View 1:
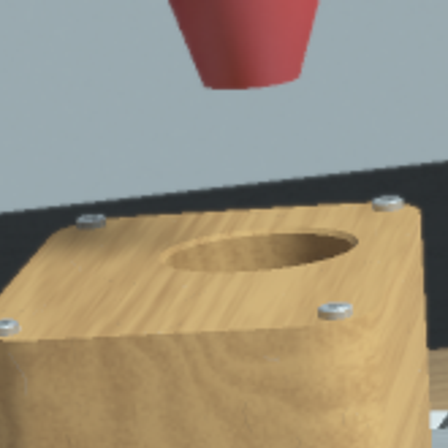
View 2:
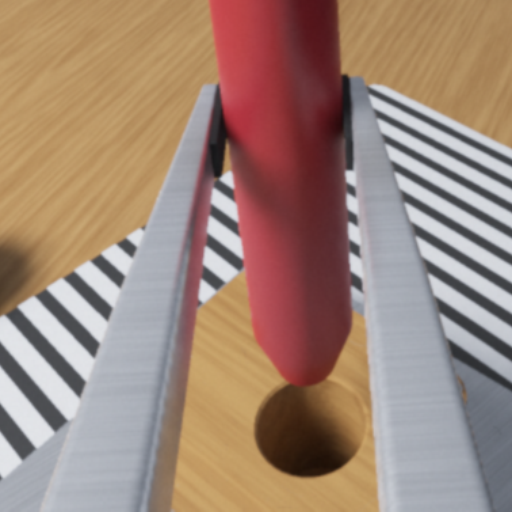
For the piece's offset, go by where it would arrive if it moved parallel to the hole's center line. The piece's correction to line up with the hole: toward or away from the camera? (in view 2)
Away
